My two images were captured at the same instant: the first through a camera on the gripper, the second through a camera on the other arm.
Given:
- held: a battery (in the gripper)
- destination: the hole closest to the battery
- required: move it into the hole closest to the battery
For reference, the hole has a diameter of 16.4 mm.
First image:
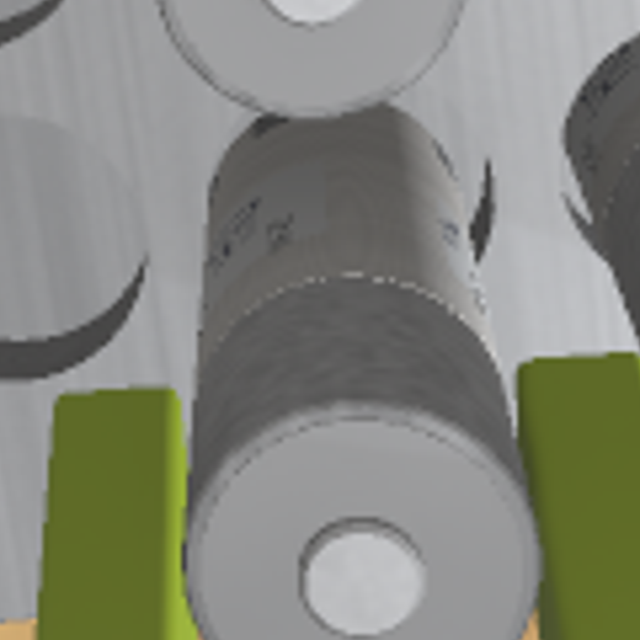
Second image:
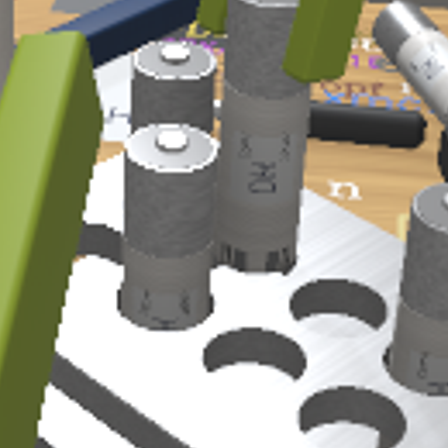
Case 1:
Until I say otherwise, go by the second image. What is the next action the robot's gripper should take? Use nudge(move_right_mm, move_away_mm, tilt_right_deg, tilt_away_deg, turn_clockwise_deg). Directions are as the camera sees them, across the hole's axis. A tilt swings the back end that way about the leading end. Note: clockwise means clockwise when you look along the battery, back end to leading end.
nudge(-0.7, 0.7, 0, 0, 0)
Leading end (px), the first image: (334, 212)
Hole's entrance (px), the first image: (350, 204)
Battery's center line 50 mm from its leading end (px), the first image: (360, 571)
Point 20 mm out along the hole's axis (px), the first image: (361, 316)
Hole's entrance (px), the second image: (249, 255)
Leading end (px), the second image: (254, 251)
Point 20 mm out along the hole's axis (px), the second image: (257, 156)
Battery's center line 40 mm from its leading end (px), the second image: (270, 43)
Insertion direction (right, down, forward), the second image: [-0.06, 0.91, 0.40]
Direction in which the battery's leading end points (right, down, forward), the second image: [-0.06, 0.91, 0.41]
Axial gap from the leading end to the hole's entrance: 1 mm
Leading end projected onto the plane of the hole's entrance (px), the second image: (253, 257)
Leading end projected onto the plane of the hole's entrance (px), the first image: (333, 205)
